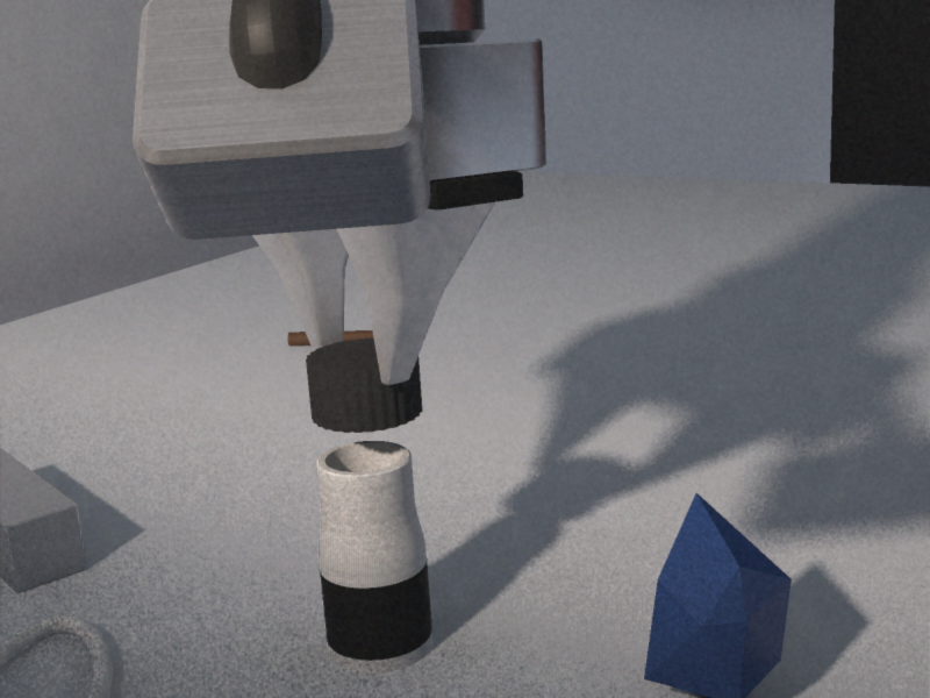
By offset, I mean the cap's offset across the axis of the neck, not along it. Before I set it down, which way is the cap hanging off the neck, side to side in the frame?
Right
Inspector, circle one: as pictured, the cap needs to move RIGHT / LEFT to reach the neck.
Left
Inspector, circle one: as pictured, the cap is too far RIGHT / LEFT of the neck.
Right
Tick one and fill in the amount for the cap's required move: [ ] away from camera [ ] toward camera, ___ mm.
Toward camera, 6.2 mm
